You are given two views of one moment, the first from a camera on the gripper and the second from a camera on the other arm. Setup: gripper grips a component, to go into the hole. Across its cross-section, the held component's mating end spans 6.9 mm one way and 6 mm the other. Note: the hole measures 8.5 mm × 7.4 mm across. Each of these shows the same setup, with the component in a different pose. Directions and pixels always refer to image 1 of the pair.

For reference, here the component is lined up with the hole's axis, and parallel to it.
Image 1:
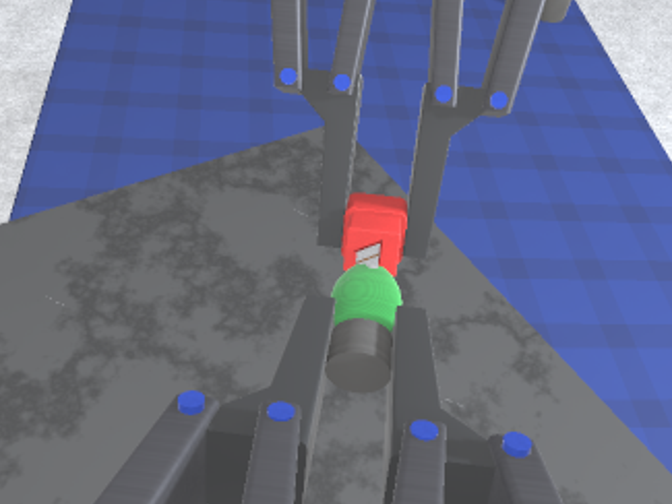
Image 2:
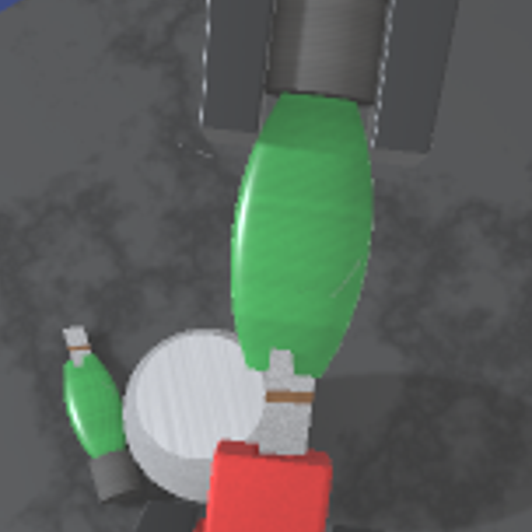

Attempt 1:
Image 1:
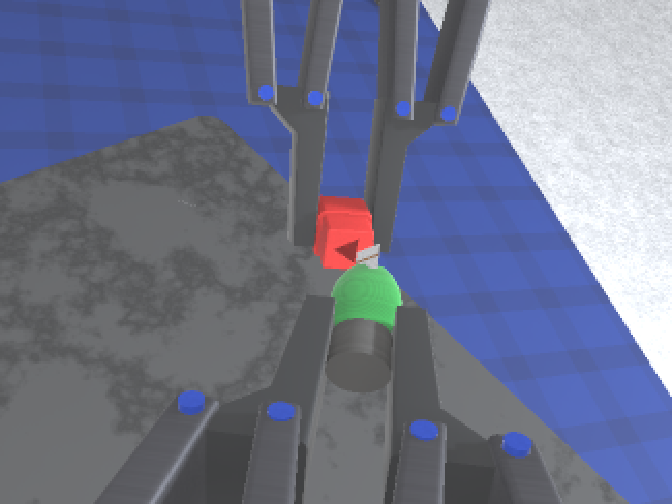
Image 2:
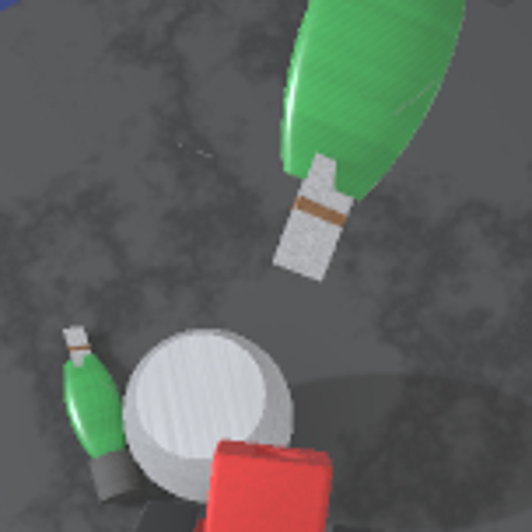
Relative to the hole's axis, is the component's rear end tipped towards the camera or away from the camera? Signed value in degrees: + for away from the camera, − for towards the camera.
-7
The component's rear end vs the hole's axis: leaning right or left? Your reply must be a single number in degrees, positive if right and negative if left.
-12
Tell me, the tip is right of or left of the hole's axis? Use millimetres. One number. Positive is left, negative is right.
-6.0
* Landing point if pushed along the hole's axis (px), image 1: (357, 218)
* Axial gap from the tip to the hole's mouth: 23.1 mm
